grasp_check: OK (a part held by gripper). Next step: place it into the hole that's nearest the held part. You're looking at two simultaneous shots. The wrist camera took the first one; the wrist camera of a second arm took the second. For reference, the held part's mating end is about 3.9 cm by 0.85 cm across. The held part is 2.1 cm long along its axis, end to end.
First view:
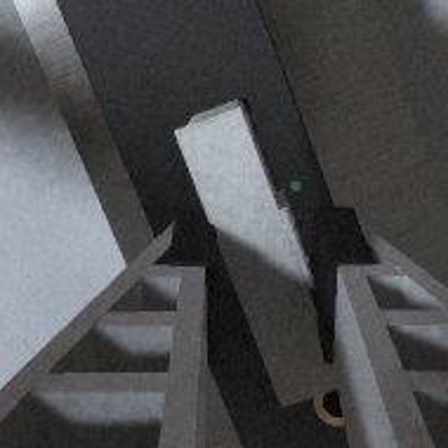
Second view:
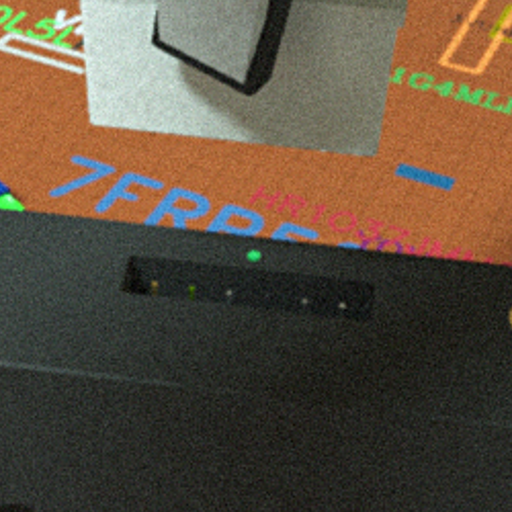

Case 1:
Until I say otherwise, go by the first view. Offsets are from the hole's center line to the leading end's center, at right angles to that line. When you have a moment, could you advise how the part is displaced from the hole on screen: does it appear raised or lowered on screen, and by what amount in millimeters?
Raised, 2.8 mm
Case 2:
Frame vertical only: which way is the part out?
Toward the top
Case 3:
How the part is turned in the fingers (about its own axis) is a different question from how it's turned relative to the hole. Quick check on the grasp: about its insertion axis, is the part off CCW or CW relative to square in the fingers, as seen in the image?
CCW
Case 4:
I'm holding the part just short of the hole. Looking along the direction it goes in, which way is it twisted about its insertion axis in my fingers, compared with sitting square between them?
Counterclockwise
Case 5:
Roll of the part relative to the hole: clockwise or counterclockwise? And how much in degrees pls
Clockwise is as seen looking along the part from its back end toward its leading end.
1° clockwise
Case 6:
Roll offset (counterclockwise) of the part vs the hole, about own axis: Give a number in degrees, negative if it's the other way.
-1
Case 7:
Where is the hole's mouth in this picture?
(260, 198)
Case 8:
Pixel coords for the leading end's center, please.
(258, 222)
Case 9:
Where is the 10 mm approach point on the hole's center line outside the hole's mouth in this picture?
(261, 211)
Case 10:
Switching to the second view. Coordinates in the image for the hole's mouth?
(248, 287)
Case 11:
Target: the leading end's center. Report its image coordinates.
(236, 124)
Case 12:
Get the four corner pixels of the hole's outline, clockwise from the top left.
(129, 254), (375, 282), (372, 321), (118, 292)
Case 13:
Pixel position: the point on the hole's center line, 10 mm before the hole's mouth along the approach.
(251, 236)
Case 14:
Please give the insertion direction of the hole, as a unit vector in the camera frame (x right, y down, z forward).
[-0.03, 0.64, 0.77]
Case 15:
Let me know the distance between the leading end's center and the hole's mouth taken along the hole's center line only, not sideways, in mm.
28.9
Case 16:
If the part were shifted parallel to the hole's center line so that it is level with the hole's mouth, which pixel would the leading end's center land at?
(229, 284)
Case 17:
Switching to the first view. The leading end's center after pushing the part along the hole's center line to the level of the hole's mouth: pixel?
(255, 184)
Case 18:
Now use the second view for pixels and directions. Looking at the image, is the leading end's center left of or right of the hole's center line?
Left
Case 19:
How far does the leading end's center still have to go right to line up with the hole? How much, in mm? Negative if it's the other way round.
+2.9
